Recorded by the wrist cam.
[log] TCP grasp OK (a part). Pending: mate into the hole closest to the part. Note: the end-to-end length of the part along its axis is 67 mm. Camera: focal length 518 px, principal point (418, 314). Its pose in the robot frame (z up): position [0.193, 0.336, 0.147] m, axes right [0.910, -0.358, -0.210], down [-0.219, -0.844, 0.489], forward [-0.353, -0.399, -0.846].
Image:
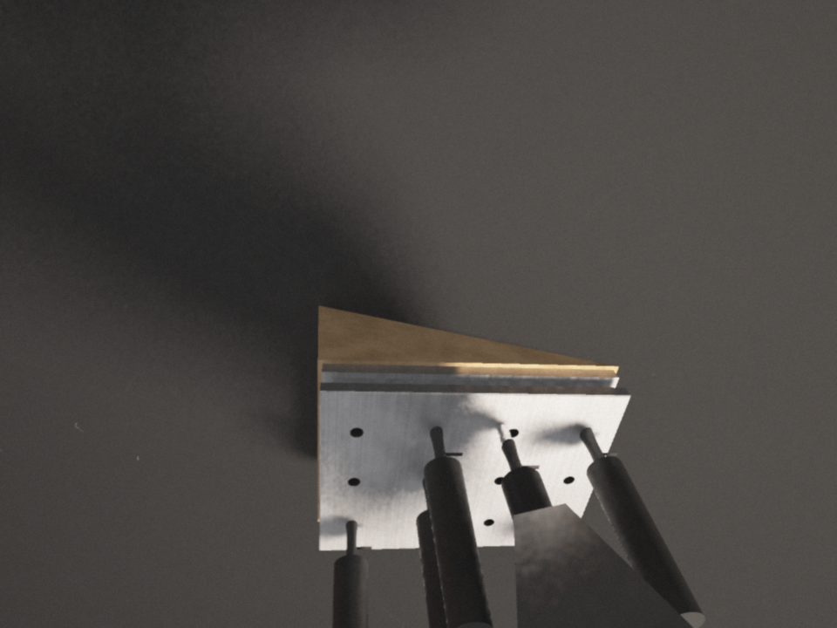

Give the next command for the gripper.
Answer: Swing the part's back end 6° further from the camera, pivoting on its tip. Move the part 0.26 cm to the right and 0.45 cm further from the camera. Then guide it straight in.

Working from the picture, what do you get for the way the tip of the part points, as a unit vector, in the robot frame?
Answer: [-0.30, 0.04, -0.95]

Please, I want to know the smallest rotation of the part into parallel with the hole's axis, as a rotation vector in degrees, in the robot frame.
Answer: [5, -1, -2]

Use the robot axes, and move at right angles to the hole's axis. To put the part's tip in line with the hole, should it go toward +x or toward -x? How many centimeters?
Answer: +x, 0.22 cm
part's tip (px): (501, 426)
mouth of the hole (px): (512, 433)
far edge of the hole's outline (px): (514, 437)
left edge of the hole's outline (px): (506, 435)
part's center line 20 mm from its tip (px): (518, 473)
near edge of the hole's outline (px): (511, 428)
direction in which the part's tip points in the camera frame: [-0.08, -0.44, 0.89]
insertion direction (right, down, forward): [-0.10, -0.53, 0.85]
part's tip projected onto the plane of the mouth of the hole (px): (501, 425)
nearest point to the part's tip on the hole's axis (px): (512, 433)
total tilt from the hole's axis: 6°
